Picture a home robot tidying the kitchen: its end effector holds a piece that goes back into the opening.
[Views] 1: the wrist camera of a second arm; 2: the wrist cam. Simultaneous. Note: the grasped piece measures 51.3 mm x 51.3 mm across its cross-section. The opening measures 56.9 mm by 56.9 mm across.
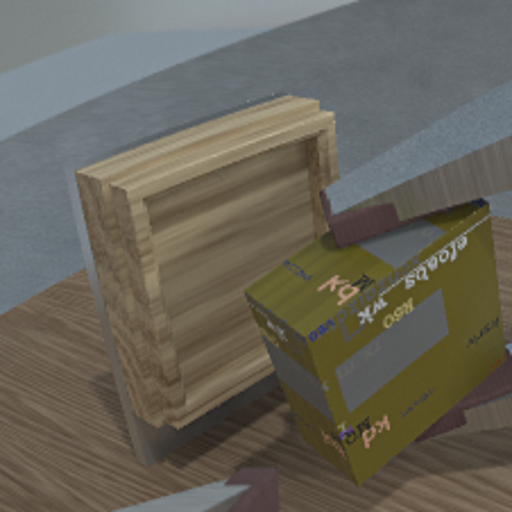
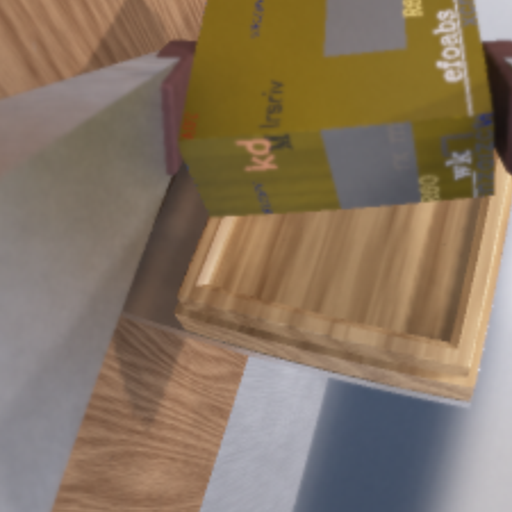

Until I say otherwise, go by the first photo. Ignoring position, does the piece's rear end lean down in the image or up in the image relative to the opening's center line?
down
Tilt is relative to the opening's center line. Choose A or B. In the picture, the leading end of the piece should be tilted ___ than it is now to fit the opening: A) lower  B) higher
A
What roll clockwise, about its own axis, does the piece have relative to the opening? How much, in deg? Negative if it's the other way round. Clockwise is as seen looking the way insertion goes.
-15.4
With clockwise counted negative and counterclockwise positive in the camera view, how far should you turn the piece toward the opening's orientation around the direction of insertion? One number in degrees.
-15.4°
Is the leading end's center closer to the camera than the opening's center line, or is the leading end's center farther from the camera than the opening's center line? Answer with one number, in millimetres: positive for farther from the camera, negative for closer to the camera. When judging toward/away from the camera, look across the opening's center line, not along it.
-1.0
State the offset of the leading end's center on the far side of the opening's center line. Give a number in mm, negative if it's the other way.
-1.0
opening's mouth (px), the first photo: (255, 266)
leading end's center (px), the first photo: (359, 308)
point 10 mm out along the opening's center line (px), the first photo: (279, 275)
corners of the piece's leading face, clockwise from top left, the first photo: (243, 290), (421, 168), (448, 323), (303, 439)
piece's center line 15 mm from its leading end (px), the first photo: (400, 337)
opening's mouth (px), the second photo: (358, 204)
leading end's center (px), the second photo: (351, 104)
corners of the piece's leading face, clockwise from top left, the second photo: (240, 32), (467, 8), (495, 195), (210, 217)
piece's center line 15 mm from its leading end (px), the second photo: (339, 49)
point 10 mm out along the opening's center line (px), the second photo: (356, 183)
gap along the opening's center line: 40.0 mm
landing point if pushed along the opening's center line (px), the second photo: (359, 199)
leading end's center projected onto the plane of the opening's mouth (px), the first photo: (252, 268)
